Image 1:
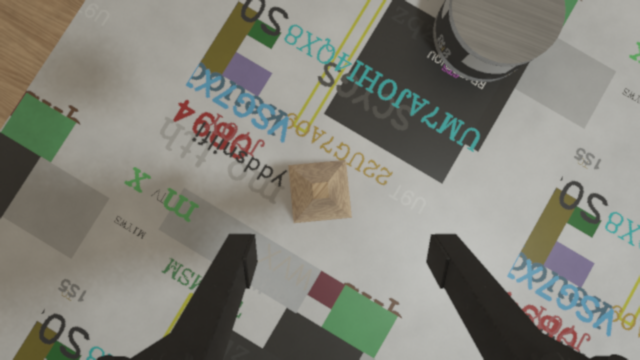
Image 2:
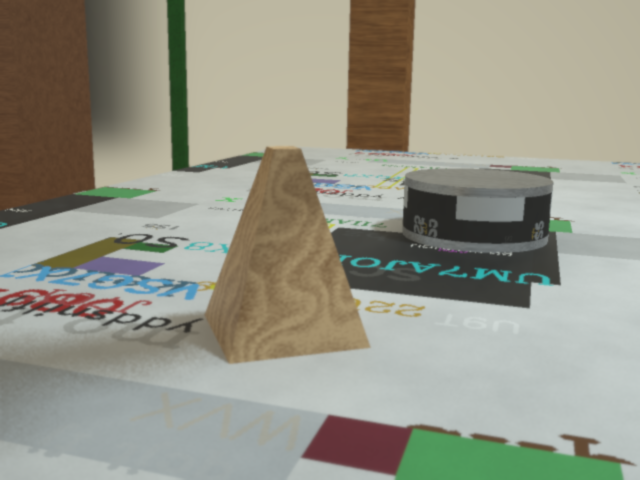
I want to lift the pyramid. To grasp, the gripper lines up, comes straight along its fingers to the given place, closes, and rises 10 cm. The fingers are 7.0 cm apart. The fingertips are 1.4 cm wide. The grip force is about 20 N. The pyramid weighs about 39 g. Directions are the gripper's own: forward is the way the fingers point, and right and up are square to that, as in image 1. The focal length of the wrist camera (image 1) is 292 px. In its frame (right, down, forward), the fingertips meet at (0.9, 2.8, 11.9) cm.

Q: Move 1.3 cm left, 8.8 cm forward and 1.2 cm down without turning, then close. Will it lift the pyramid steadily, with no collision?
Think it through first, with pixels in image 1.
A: Open fingertips: (264, 187) and (364, 187)
Their height above the table: 4.0 cm
Way in: clear.
The fingers overlap it by 2.6 cm from their tips.
Width at the pads: 2.6 cm
Once gripped, the pads press on it about 15° from head-on.
Weight: about 39 g
Center of mass: (320, 191)
The pads can hold that.
Answer: Yes.

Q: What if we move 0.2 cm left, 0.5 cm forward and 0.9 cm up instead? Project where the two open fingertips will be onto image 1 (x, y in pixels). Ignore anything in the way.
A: (251, 223) and (421, 223)

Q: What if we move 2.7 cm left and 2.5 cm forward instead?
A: (212, 216) and (355, 217)

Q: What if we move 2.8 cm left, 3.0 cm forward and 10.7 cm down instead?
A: (235, 359) and (344, 359)

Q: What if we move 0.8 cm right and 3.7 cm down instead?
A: (281, 315) and (434, 315)

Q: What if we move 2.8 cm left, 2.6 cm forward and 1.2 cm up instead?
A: (206, 193) and (353, 194)

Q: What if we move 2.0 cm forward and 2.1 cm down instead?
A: (267, 259) and (407, 259)

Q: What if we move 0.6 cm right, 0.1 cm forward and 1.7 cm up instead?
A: (269, 210) and (448, 211)

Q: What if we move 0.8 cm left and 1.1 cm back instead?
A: (229, 266) and (417, 266)
